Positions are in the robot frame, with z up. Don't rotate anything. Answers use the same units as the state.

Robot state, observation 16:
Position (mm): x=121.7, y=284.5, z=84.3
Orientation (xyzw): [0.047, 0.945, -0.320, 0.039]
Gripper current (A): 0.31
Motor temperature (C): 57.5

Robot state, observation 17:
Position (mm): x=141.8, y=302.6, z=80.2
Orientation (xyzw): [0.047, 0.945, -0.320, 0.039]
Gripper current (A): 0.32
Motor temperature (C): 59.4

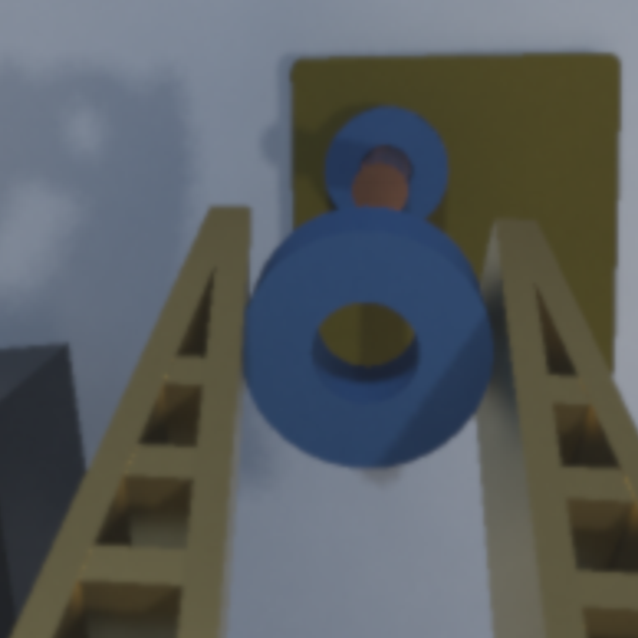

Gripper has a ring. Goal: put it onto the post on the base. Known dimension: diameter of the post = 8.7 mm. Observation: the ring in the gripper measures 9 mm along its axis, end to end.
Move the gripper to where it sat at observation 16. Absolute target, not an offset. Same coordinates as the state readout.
x=121.7, y=284.5, z=84.3

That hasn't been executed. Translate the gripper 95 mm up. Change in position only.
x=0.0, y=0.0, z=95.0
